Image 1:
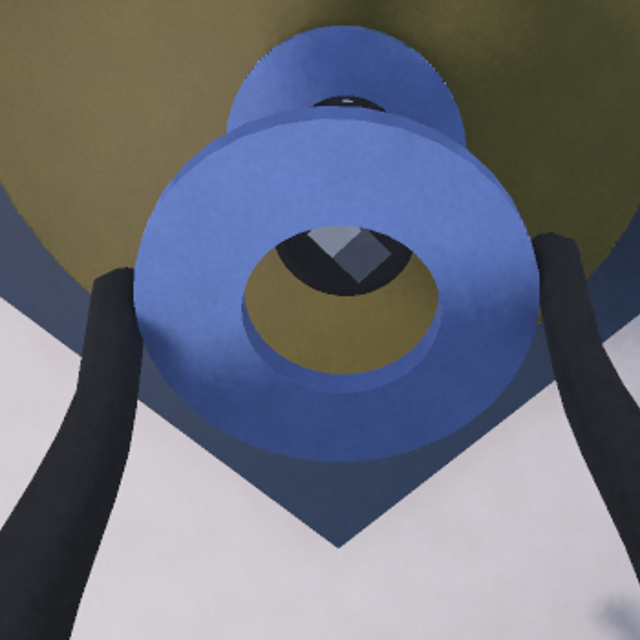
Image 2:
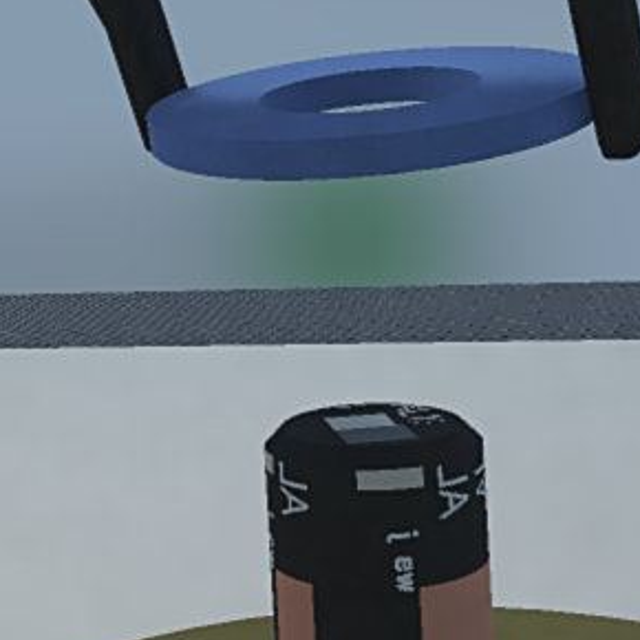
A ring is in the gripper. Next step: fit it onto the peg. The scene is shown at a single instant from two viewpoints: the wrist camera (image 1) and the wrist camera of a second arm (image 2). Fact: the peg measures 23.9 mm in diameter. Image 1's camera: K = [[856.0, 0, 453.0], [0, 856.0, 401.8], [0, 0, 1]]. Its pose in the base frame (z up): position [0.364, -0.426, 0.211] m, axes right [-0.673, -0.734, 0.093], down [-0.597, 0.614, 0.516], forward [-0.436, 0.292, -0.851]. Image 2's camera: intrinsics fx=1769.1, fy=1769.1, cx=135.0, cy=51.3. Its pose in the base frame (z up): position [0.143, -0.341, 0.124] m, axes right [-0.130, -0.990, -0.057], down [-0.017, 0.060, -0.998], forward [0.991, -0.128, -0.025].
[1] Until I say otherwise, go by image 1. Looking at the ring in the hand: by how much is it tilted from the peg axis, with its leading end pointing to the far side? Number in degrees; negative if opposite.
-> -8
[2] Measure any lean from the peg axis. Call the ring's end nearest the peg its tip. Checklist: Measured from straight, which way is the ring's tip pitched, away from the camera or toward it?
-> The tip is pitched 8° toward the camera.
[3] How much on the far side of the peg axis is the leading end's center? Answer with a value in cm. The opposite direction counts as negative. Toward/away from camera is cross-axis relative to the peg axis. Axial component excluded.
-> -0.3
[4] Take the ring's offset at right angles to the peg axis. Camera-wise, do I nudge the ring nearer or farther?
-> farther
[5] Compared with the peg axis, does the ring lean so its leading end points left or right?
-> Left
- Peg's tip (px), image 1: (344, 233)
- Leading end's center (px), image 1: (342, 297)
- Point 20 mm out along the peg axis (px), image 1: (342, 282)
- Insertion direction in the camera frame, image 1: [-0.09, -0.52, 0.85]
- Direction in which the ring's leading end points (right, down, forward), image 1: [-0.11, -0.63, 0.77]
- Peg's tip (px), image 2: (371, 423)
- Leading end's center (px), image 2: (373, 125)
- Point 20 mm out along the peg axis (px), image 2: (361, 242)
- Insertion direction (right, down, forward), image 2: [0.06, 1.00, 0.02]
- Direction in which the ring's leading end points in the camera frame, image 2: [0.12, 0.98, 0.15]
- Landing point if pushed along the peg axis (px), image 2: (389, 417)
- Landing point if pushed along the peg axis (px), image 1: (346, 213)
